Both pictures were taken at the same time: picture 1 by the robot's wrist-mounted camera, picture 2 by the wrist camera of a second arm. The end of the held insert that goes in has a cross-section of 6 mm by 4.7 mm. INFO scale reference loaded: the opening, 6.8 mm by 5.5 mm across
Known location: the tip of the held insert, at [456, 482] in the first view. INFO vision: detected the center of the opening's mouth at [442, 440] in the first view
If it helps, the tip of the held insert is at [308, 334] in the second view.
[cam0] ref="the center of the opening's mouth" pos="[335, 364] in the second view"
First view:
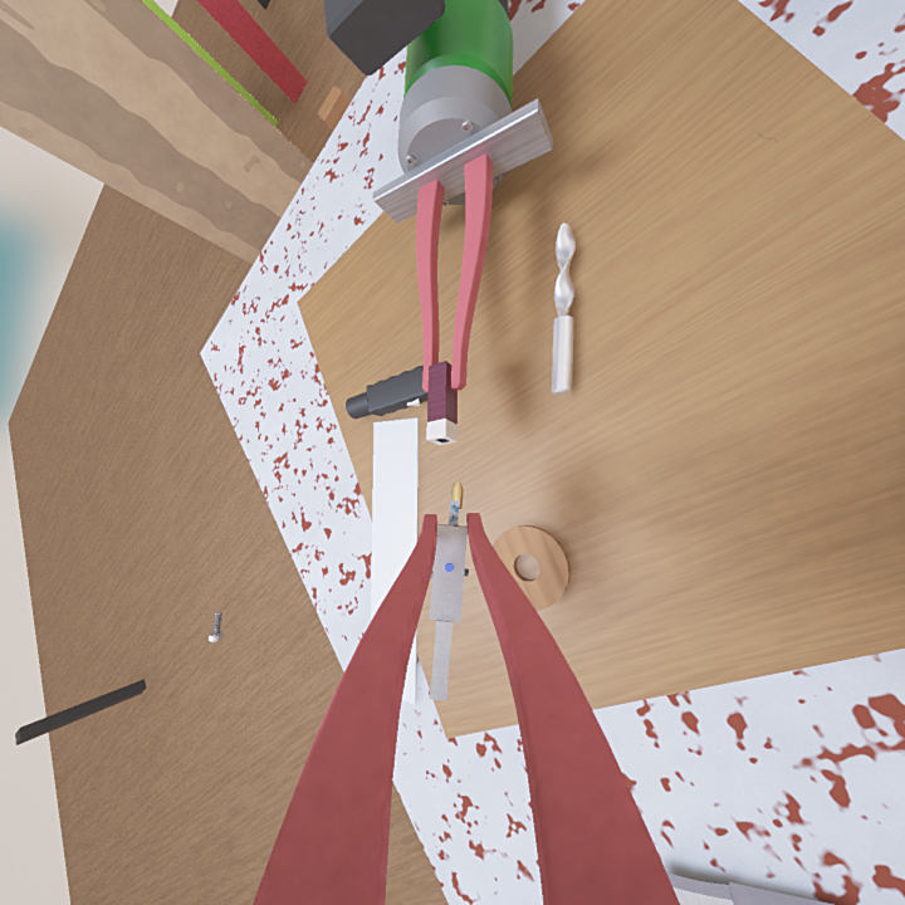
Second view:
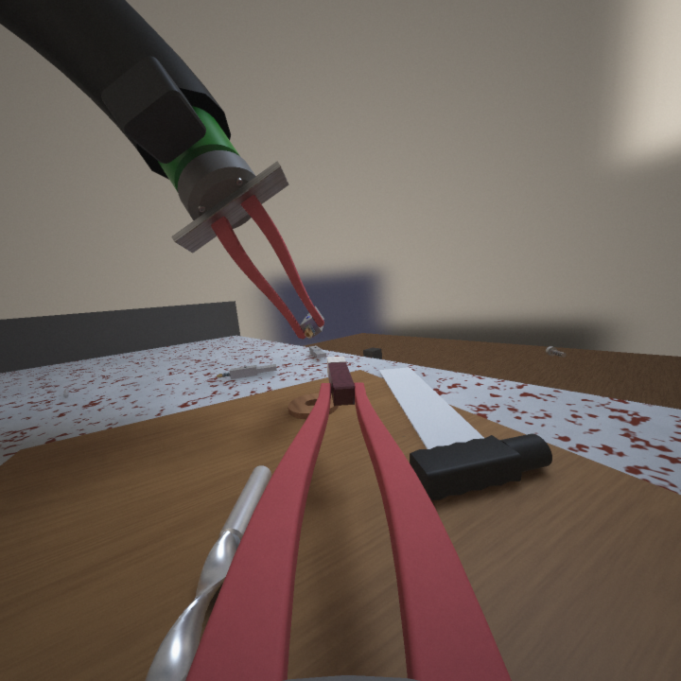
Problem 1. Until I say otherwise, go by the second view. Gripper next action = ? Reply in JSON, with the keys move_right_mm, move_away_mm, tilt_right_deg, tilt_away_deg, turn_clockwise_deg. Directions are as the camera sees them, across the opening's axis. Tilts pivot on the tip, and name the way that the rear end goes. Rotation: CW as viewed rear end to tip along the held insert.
{"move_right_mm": 14.3, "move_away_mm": 14.9, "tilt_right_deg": -7, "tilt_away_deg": -4, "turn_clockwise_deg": -33}
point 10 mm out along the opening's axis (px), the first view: [441, 461]
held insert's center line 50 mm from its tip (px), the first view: [445, 613]
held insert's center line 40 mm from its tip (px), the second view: [313, 322]
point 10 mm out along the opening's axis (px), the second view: [333, 358]
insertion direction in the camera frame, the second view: [0.13, 0.32, -0.94]
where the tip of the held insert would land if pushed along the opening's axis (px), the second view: [308, 346]
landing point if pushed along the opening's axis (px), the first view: [456, 426]
